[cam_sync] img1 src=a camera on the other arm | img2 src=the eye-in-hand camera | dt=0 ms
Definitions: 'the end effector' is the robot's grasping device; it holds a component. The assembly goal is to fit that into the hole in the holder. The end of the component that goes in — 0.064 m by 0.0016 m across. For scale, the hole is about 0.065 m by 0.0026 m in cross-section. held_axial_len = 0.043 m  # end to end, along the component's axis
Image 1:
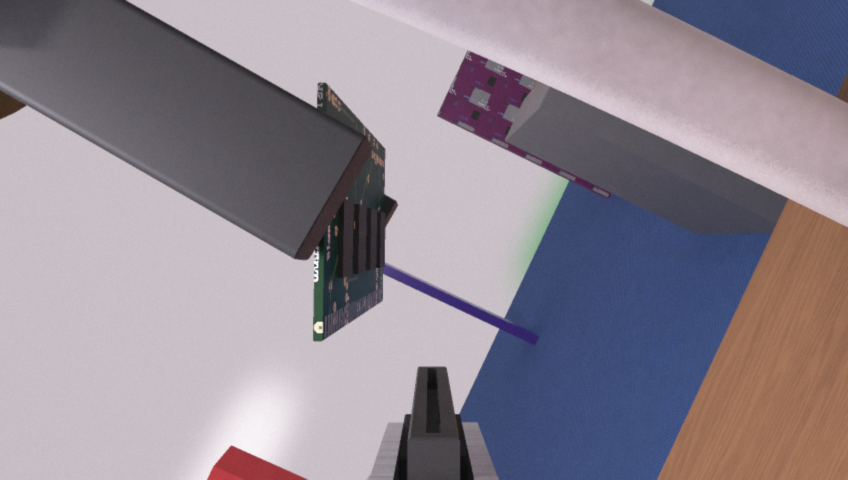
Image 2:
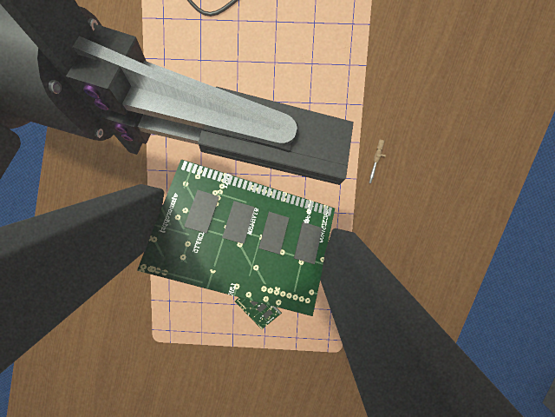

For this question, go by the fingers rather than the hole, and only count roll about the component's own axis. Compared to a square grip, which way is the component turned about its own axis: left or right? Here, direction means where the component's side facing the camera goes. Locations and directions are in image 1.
Left
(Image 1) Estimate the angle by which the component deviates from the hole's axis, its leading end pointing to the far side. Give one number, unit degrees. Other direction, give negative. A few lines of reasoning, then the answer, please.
If it were straight, the component would be seen about 86° from end-on
It's seen about 82° from end-on
Its back end leans 86 - 82 = 4° to the near side, so its leading end points to the far side
Answer: 4
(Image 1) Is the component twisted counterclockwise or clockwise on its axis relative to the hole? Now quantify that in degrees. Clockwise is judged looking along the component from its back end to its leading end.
Clockwise, 4°
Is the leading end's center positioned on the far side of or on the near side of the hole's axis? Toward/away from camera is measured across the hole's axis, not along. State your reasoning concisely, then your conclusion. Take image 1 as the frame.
Image 1: leading end at (356, 316), hole at (432, 392)
Image 2: leading end at (260, 184), hole at (272, 165)
Let g be the gap along the axis, d the offset away from image 1's camera, and s the offset to the right in image 1
s ≈ -17.1 mm
In image 1 it looks 16.3 mm out along the axis: 0.98 g + 0.2 d + 0.01 s = 16.3
In image 2 it looks -2.8 mm across the axis (right is positive): 1.0 d + 0.04 s = -2.8
Solving: g = 17.2 mm, d = -2.1 mm
Answer: Near side
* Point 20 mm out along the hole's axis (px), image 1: (432, 303)
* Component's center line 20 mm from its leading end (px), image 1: (358, 226)
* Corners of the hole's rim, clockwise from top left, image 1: (427, 368), (436, 368), (441, 432), (425, 432)
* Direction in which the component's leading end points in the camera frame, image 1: [-0.02, 1.00, 0.00]
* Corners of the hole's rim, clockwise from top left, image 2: (205, 148), (337, 180), (335, 182), (206, 150)
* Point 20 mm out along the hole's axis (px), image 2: (263, 204)
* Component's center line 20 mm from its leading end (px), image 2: (246, 232)
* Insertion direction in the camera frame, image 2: [0.19, -0.94, 0.28]
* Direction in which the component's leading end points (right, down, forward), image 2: [0.25, -0.93, 0.27]
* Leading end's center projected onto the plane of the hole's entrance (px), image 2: (269, 146)
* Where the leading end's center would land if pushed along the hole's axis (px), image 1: (356, 395)
